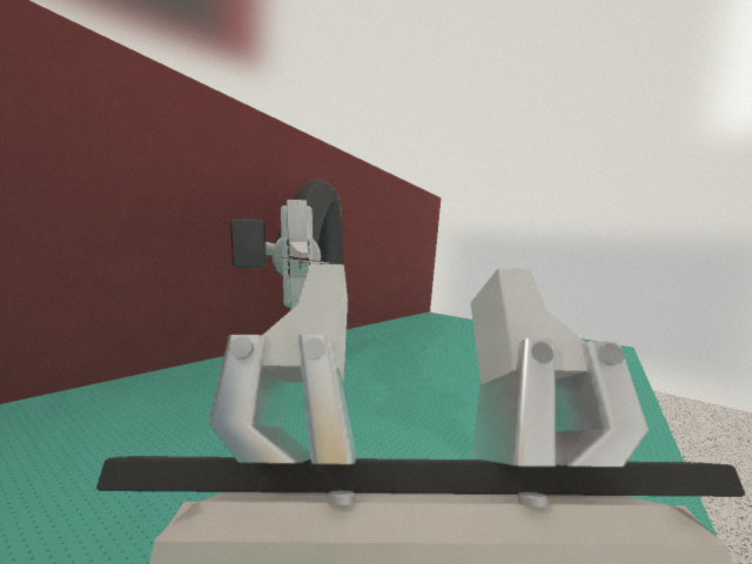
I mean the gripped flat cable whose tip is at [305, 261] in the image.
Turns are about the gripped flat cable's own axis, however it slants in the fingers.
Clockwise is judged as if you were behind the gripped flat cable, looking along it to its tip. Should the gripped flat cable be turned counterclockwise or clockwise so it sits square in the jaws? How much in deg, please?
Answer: Clockwise, 6 deg
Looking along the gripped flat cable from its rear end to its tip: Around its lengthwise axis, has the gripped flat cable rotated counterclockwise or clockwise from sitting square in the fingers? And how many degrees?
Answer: Counterclockwise, 6 deg
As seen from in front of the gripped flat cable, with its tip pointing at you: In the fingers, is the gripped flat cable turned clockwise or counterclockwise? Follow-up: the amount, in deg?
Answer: Clockwise, 6 deg
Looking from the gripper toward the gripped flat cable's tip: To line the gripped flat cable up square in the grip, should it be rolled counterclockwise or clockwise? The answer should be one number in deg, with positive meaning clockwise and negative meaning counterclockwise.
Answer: 6
